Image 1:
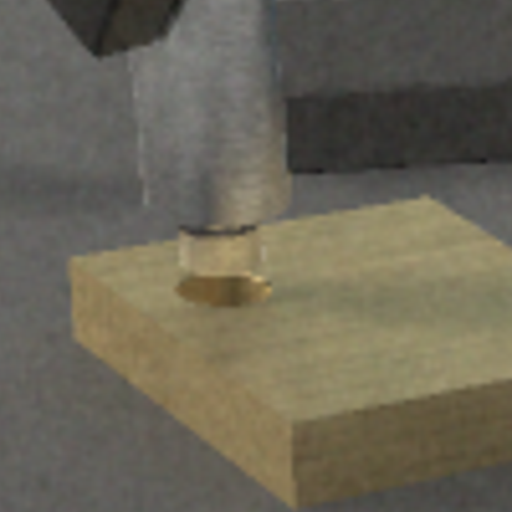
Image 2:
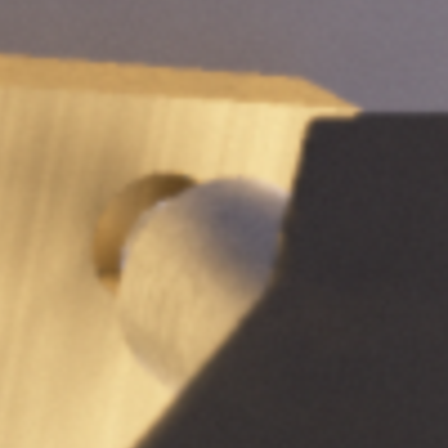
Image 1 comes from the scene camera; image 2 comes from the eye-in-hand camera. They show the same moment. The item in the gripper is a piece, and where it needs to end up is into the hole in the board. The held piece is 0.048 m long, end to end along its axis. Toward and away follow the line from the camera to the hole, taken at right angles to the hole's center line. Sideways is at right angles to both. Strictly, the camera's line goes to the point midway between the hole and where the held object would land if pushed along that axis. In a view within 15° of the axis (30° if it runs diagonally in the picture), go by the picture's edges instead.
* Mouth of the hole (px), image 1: (223, 289)
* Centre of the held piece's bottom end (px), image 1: (222, 263)
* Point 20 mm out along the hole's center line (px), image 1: (216, 91)
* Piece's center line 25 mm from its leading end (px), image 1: (201, 11)
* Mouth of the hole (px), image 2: (157, 238)
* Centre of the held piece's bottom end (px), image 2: (174, 252)
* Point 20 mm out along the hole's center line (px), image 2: (306, 357)
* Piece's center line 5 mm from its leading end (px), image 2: (210, 276)
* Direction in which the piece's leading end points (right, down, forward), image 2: [-0.59, -0.19, 0.78]
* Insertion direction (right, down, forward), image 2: [-0.57, -0.23, 0.79]
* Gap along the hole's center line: 2.7 mm
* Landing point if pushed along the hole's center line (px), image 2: (157, 238)
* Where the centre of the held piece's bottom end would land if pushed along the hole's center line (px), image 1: (223, 289)
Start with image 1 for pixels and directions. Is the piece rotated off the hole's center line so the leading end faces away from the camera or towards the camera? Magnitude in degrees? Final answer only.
0 deg
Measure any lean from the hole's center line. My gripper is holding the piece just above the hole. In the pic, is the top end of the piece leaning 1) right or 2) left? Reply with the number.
2
